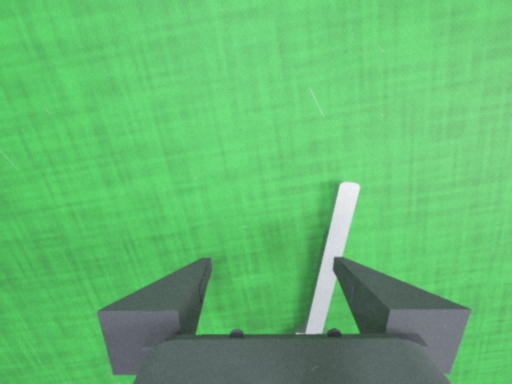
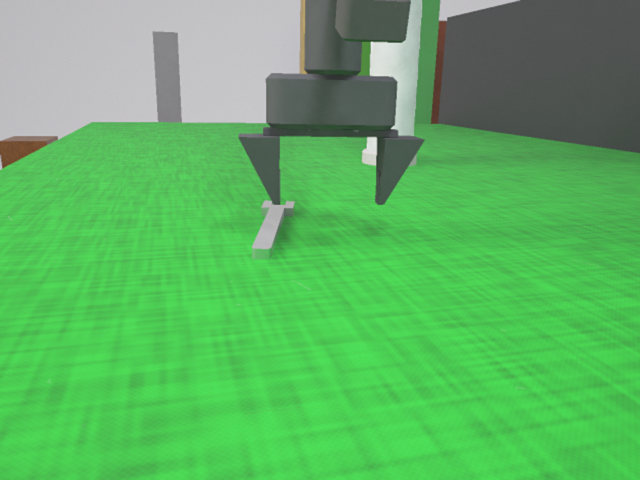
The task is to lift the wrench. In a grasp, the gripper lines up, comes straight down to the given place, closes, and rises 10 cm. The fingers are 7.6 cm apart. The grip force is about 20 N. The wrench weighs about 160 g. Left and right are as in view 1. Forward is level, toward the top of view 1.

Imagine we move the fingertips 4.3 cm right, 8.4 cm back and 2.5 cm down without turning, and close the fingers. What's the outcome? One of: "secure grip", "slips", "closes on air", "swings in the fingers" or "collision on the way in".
secure grip

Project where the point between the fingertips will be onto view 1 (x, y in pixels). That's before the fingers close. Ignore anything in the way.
[318, 331]

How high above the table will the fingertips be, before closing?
0.5 cm

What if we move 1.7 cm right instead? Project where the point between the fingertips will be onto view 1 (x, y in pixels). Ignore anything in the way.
[299, 263]

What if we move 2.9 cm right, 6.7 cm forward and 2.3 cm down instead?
[316, 152]

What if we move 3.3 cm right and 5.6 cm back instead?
[318, 333]
